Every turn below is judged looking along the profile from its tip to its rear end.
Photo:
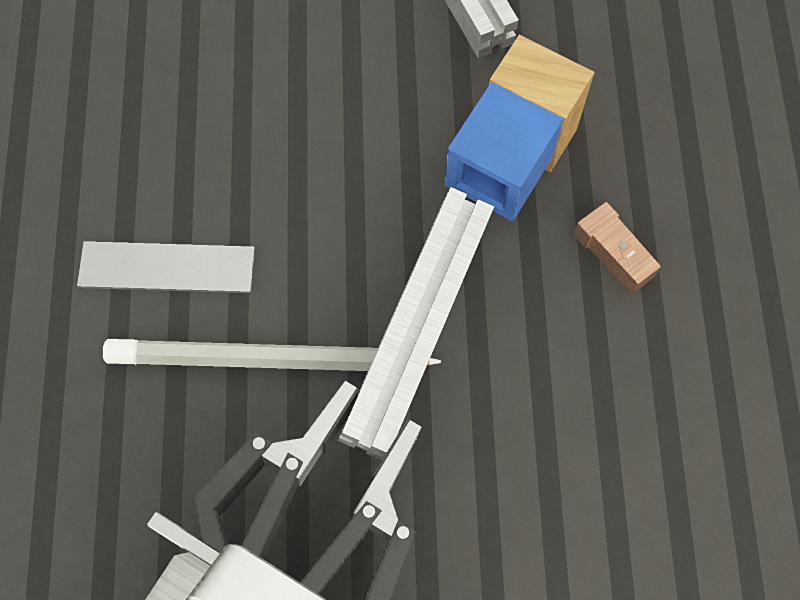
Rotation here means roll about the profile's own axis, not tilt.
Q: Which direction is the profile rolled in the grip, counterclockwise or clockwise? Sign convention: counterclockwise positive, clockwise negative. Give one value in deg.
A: 5
